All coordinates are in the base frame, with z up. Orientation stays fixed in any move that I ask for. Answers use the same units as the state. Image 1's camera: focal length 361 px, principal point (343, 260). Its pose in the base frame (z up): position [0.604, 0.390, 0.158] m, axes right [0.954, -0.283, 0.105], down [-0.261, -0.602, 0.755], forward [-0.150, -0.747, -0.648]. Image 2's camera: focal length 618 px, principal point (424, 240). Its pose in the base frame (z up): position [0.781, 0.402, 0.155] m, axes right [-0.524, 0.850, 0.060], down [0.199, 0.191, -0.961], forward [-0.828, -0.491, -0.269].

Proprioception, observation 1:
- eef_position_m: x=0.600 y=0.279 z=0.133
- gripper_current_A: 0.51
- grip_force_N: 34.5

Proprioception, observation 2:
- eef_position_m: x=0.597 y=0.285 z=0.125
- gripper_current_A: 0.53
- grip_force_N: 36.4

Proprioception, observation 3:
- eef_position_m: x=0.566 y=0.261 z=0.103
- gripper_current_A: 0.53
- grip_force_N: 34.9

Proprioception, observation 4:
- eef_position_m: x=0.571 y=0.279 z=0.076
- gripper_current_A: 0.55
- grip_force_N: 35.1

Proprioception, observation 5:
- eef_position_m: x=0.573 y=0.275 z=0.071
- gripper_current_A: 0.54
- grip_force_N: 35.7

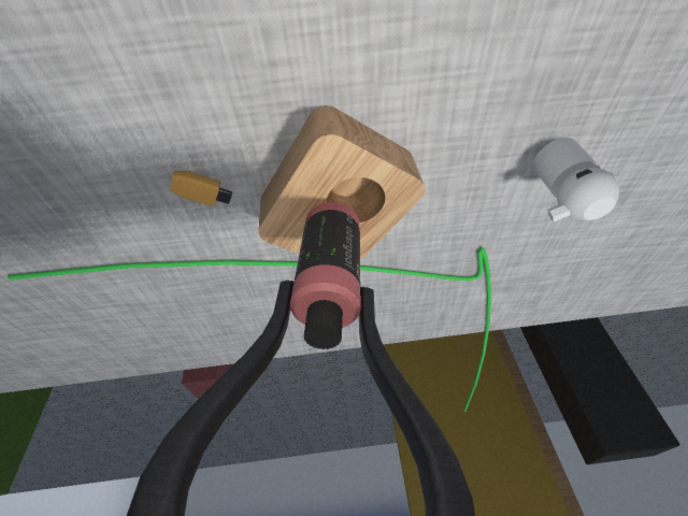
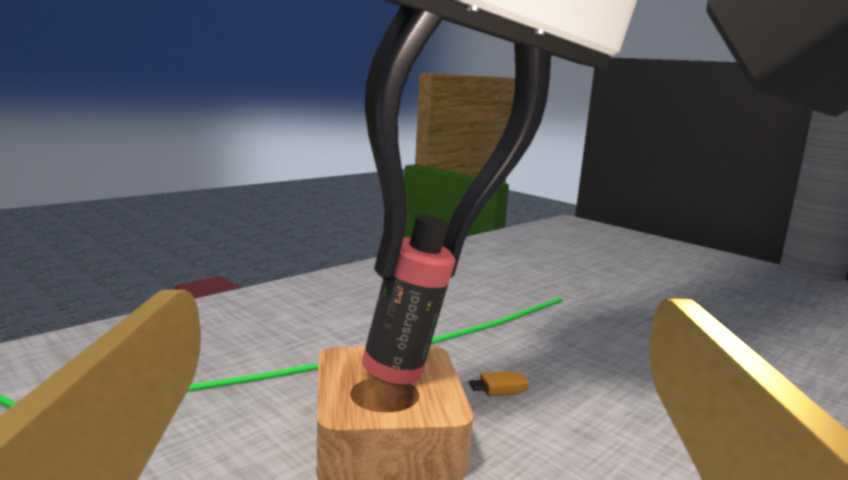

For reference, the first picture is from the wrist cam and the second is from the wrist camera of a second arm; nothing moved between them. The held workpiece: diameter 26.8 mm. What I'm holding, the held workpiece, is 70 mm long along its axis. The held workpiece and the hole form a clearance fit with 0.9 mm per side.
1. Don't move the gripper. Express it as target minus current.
x=0.000 y=0.000 z=0.000

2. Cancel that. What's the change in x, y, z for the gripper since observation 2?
x=-0.024 y=-0.010 z=-0.054
